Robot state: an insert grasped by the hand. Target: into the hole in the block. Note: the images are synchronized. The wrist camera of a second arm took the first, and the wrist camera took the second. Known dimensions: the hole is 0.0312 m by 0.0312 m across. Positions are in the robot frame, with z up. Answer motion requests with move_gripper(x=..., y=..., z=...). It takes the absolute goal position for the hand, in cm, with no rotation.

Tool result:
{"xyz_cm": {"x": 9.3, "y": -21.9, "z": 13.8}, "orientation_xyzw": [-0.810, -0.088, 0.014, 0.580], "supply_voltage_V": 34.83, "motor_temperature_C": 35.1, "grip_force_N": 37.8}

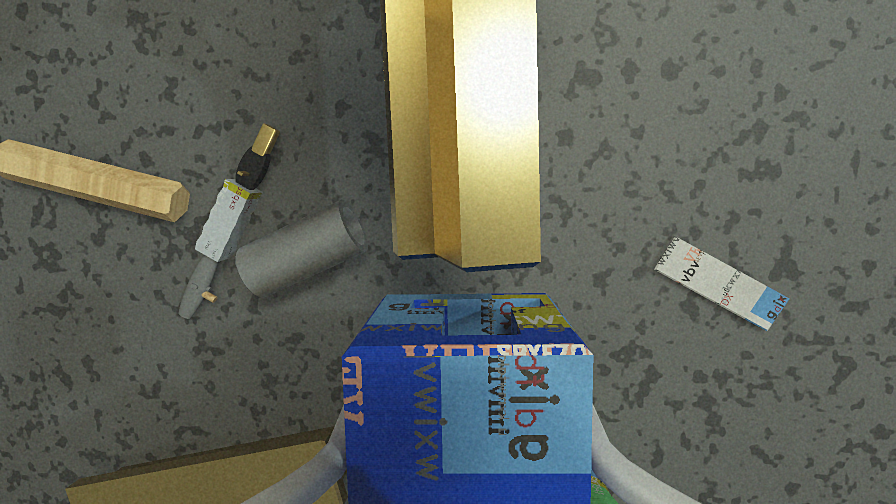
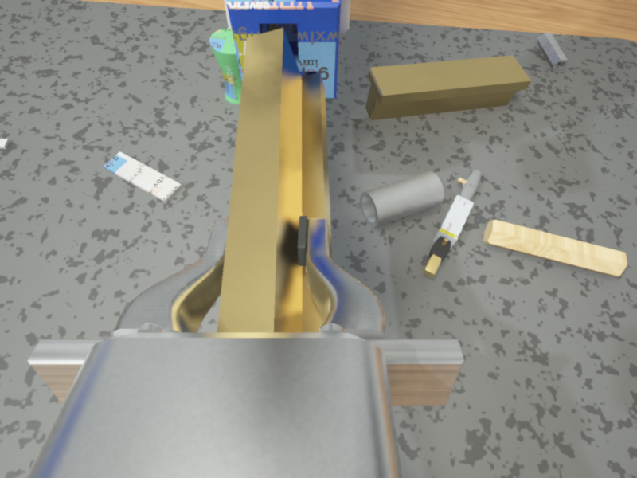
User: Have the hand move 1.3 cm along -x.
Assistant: move_gripper(x=8.0, y=-21.9, z=13.8)
